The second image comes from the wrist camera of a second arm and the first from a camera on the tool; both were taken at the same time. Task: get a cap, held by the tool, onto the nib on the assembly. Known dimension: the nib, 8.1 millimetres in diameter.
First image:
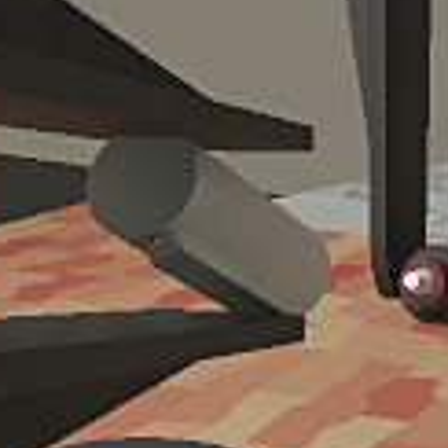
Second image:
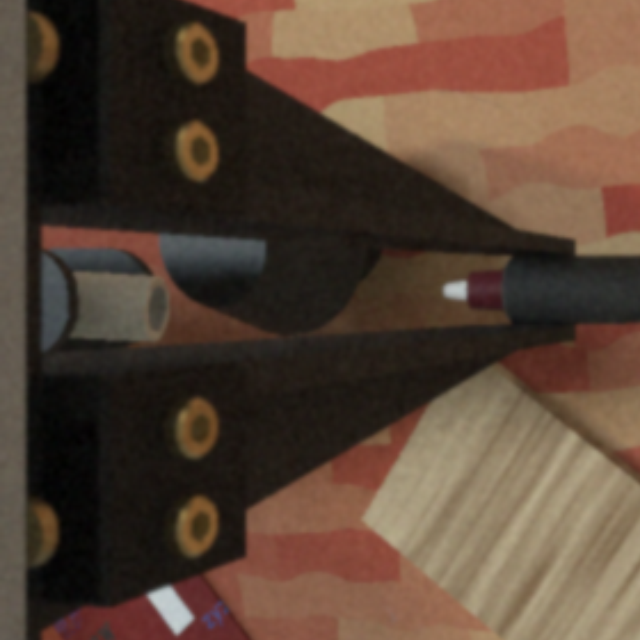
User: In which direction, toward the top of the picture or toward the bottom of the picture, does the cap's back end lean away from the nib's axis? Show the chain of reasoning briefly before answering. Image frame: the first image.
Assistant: Leading end at [283, 273]
30 mm back along its center line: [160, 192]
If it were straight, that would be at [171, 258]
The difference has a component of 63.5 px toward the top of the picture
At about 9.72 px/mm, that's 63.5 / 9.72 = 6.5 mm
Its back end leans asin(6.5 / 30) = 13° that way, so its leading end points toward the bottom of the picture
Answer: up

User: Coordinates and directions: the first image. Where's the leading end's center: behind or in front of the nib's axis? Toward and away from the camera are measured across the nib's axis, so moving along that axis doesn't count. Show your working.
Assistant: The first image: leading end at [283, 273], nib at [411, 280]
The second image: leading end at [157, 308], nib at [446, 290]
Let g be the gap along the axis, d the offset away from the first image's camera, and s the offset downward in the first image
s ≈ 1.6 mm
In the first image it looks 15.1 mm out along the axis: 0.31 g + 0.95 d - 0.01 s = 15.1
In the second image it looks 53.9 mm out along the axis: 0.94 g + 0.04 d - 0.35 s = 53.9
Solving: g = 58.1 mm, d = -3.0 mm
Answer: in front

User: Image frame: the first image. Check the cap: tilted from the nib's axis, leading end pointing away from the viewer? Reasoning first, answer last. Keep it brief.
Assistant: Leading end at [283, 273]
30 mm back along its center line: [160, 192]
If it were straight, that would be at [171, 258]
The difference has a component of 25.4 px away from the viewer
At about 8.9 px/mm, that's 25.4 / 8.9 = 2.9 mm
Its back end leans asin(2.9 / 30) = 6° that way, so its leading end points toward the viewer
Answer: no

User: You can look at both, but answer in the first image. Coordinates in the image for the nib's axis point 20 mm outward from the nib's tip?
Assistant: [367, 273]

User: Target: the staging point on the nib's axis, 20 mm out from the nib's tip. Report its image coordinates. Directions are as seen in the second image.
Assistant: [343, 291]

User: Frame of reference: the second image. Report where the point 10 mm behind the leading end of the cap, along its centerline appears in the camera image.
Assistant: [102, 305]

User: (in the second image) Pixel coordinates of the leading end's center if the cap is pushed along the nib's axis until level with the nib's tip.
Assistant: [450, 307]

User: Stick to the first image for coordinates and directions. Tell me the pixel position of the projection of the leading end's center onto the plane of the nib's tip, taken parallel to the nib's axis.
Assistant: [430, 294]
